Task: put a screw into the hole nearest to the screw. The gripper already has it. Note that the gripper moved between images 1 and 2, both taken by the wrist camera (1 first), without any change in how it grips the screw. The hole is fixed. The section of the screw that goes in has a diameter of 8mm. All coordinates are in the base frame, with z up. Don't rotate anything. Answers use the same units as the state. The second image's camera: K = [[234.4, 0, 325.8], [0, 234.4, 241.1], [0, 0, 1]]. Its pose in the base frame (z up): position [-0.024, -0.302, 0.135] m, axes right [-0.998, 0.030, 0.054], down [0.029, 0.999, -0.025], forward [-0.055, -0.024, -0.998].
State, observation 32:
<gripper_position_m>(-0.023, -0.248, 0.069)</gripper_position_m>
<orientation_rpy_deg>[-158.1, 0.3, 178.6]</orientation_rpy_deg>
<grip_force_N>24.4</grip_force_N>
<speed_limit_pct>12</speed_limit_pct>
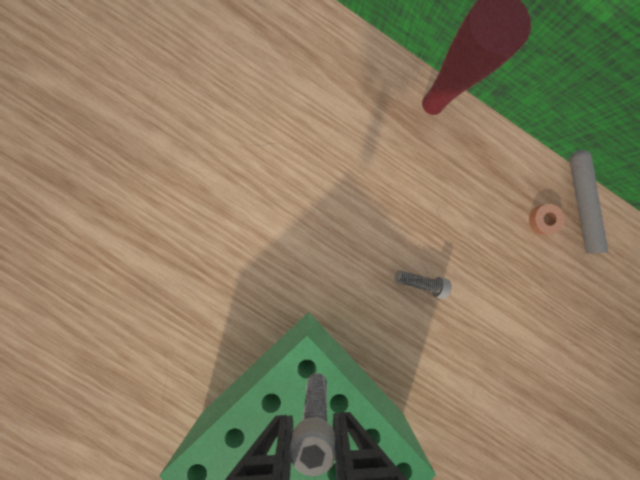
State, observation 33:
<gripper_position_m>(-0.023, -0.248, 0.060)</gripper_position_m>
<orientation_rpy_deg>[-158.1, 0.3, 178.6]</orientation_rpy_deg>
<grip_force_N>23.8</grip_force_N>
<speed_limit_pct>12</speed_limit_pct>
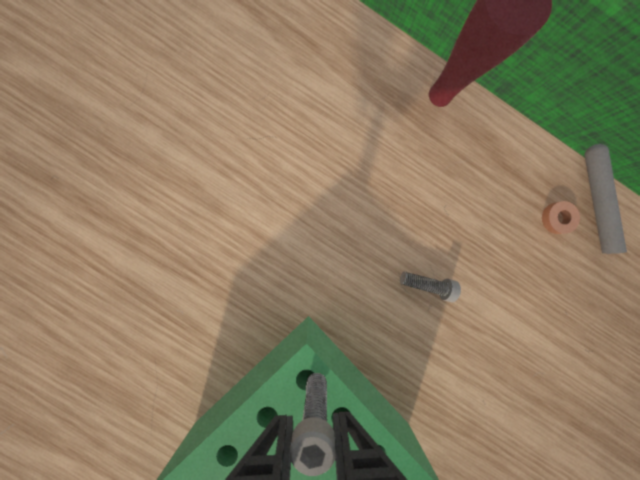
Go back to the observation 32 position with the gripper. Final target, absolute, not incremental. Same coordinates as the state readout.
(-0.023, -0.248, 0.069)
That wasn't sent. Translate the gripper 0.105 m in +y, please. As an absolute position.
(-0.023, -0.143, 0.060)
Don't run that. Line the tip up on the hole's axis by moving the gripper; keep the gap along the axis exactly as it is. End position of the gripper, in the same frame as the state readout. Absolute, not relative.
(-0.019, -0.248, 0.060)
